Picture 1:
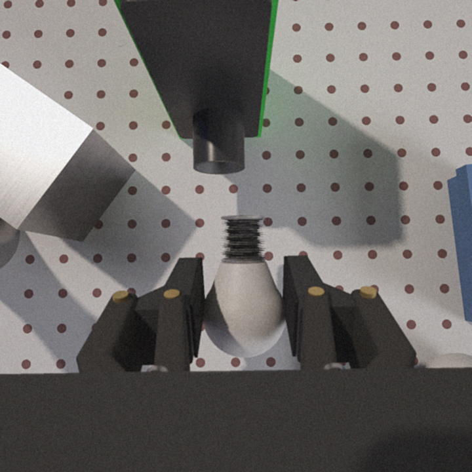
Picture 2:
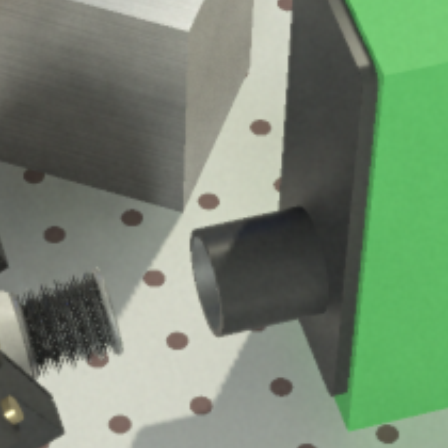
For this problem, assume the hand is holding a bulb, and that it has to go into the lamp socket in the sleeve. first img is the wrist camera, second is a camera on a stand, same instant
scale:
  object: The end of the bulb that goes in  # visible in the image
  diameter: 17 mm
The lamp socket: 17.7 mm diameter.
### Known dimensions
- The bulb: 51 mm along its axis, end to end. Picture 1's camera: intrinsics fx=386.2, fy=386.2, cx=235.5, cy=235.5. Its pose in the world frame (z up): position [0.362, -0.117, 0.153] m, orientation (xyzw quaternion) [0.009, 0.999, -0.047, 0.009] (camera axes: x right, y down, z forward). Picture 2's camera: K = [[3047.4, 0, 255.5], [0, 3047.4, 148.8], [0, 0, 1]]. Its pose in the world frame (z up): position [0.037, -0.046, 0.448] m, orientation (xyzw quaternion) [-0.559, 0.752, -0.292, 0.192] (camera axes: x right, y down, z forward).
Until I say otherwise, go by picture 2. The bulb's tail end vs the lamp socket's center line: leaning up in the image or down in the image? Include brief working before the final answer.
Leading end at (111, 310)
10 mm back along its center line: (57, 326)
If it were straight, that would be at (57, 322)
The difference has a component of 3.6 px down in the image
At about 5.58 px/mm, that's 3.6 / 5.58 = 0.6 mm
Its tail end leans asin(0.6 / 10) = 3° that way, so its leading end points up in the image
So: Down
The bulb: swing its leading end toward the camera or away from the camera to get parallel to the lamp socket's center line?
Away
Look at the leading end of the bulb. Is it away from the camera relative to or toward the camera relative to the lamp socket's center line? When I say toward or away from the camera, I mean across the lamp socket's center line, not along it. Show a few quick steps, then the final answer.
Picture 2: leading end at (111, 310), lamp socket at (206, 283)
Picture 1: leading end at (242, 215), lamp socket at (219, 168)
Let g be the gap along the axis, d the offset away from picture 2's camera, and s the offset downward in picture 2
s ≈ 1.1 mm
In picture 2 it looks 17.8 mm out along the axis: 0.98 g + 0.2 d = 17.8
In picture 1 it looks 8.5 mm across the axis (right is positive): -0.55 d + 0.83 s = 8.5
Solving: g = 21.0 mm, d = -13.8 mm
So: Toward
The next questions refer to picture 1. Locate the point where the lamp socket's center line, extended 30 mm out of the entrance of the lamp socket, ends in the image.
(220, 242)
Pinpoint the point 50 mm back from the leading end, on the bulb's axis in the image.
(244, 350)
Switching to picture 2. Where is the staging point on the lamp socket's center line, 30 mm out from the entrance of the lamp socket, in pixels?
(50, 318)
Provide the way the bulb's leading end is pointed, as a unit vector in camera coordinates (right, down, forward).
[0.95, -0.28, 0.13]
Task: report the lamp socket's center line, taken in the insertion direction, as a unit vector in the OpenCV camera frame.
[0.95, -0.21, 0.22]
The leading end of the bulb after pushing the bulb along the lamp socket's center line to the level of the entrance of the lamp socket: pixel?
(222, 285)
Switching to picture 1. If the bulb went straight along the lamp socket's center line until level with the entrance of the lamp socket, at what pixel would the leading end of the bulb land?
(241, 159)
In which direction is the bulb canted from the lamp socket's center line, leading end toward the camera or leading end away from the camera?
Toward
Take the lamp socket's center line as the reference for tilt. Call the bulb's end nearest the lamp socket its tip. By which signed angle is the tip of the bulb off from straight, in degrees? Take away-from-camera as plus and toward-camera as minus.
-7°
